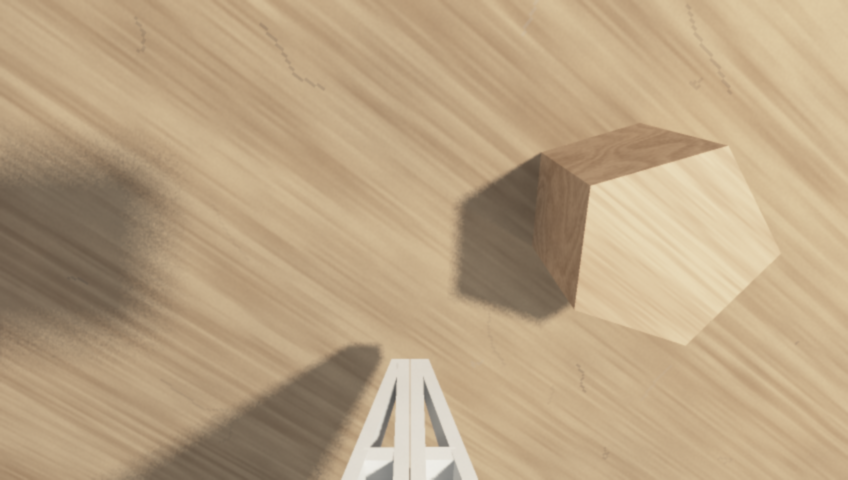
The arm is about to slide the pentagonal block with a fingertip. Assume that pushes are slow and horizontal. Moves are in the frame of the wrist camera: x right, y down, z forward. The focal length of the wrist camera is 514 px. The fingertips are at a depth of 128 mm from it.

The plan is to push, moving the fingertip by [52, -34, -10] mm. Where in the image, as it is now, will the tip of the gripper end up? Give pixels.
[637, 227]

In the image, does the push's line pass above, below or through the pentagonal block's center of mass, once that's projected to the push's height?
Through it

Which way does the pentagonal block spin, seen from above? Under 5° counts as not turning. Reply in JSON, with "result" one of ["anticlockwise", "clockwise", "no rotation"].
{"result": "no rotation"}

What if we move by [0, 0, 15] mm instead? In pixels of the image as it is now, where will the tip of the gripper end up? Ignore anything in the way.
[411, 353]

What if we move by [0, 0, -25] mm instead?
[406, 398]

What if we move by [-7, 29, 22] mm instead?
[388, 446]
